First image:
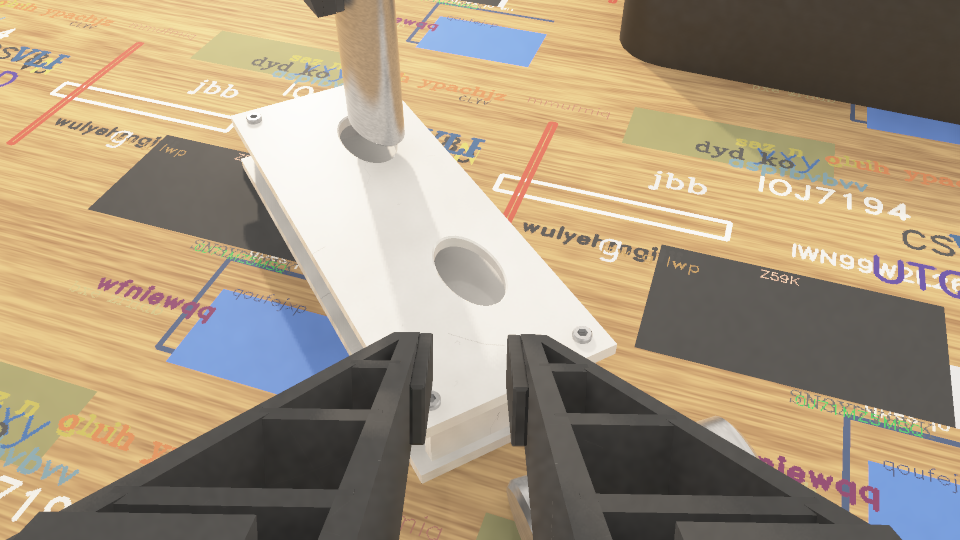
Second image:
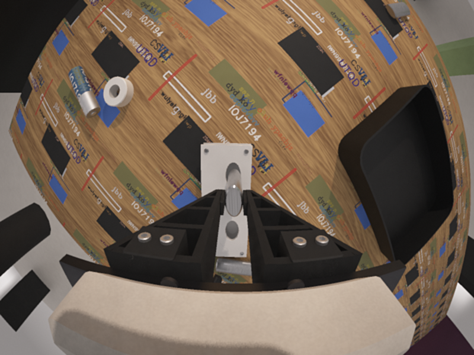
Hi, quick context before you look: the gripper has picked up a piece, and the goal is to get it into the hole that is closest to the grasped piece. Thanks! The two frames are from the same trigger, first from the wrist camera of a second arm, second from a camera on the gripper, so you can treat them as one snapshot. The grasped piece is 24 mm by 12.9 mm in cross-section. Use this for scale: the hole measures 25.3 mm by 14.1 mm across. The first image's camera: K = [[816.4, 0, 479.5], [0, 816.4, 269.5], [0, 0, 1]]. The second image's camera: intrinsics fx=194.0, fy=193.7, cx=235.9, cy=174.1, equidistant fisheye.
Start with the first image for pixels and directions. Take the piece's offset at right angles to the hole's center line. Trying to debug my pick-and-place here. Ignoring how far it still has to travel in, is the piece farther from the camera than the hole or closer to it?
Closer
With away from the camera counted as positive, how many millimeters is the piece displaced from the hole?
-3 mm
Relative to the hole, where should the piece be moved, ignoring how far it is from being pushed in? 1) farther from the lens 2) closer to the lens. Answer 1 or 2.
1
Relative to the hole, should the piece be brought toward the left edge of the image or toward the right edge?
It should be brought toward the left edge.
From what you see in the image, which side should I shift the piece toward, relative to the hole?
The left
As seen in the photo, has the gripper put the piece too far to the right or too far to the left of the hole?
It has put it too far to the right.
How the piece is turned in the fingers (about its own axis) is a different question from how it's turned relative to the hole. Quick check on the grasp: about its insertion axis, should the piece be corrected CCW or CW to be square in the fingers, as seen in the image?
CW
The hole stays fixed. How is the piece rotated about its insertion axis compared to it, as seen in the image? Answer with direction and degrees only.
counterclockwise 3 degrees
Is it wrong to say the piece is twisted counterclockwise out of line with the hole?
No
